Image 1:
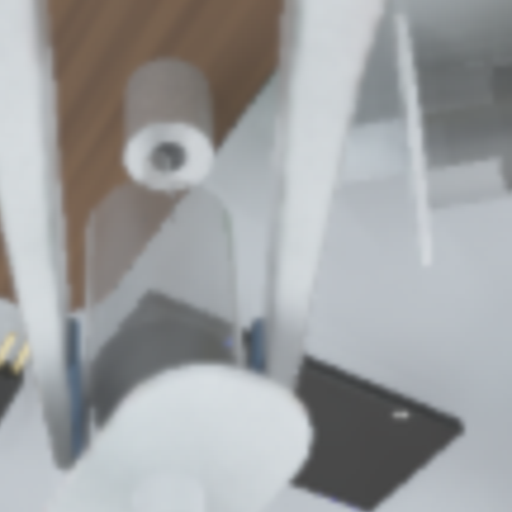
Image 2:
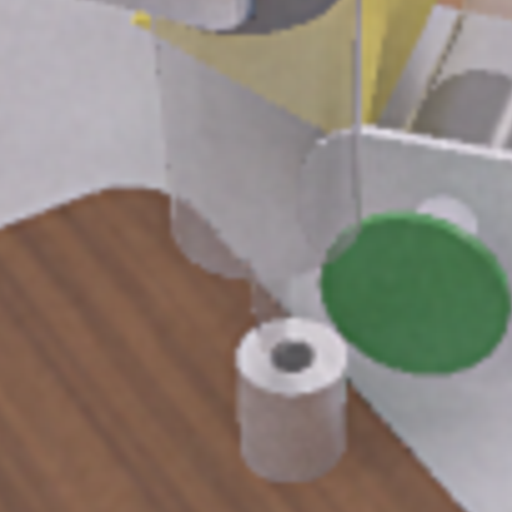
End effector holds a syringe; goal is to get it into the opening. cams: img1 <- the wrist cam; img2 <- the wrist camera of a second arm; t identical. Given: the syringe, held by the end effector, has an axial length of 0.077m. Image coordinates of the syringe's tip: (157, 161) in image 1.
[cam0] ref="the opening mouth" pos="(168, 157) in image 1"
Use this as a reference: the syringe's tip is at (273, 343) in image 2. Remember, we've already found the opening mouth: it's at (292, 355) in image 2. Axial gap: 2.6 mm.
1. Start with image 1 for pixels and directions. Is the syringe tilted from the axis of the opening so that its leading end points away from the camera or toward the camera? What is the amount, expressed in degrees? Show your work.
Leading end at (157, 161)
50 mm back along its center line: (165, 419)
If it were straight, that would be at (159, 434)
The difference has a component of 14.2 px toward the camera
At about 5.46 px/mm, that's 14.2 / 5.46 = 2.6 mm
Its tail end leans asin(2.6 / 50) = 3° that way, so its leading end points away from the camera
Answer: away, 3°
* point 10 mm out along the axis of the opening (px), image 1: (169, 204)
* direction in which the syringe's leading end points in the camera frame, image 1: [-0.02, -0.75, 0.66]
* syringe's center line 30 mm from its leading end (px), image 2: (260, 103)
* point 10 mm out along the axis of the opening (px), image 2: (292, 286)
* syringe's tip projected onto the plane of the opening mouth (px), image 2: (273, 360)
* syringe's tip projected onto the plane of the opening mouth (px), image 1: (157, 149)
